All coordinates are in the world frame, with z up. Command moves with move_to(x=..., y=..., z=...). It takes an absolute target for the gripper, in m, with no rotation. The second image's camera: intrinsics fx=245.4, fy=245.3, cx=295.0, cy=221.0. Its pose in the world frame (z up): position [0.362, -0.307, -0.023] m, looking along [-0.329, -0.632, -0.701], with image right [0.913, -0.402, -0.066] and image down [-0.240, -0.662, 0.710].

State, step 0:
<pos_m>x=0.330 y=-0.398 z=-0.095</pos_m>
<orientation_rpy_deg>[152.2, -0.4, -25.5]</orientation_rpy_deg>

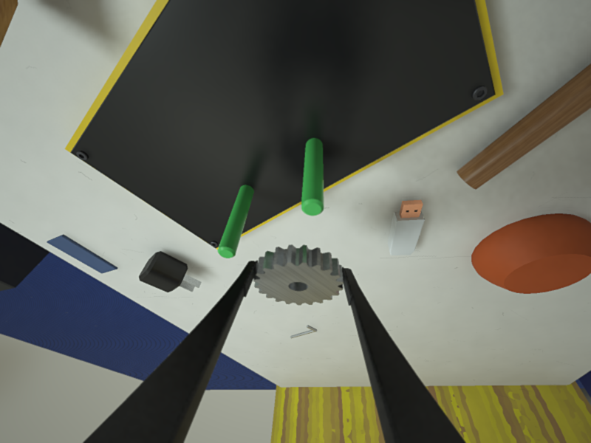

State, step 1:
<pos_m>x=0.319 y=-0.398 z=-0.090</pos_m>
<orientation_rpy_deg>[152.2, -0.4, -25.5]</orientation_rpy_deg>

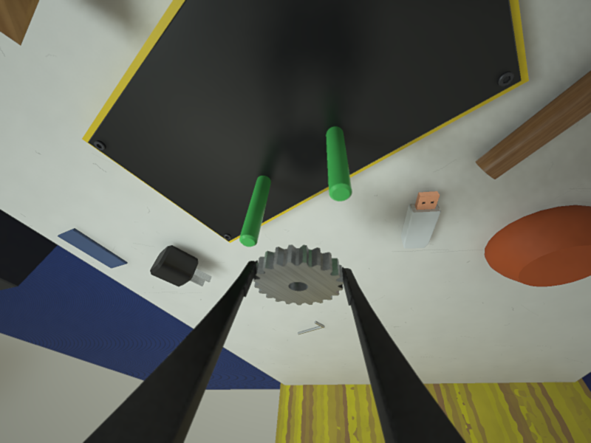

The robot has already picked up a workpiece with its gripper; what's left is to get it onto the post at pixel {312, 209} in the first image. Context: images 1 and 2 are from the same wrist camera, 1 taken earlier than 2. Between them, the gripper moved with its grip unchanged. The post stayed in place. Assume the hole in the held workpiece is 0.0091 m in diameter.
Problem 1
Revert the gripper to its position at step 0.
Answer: move_to(x=0.330, y=-0.398, z=-0.095)
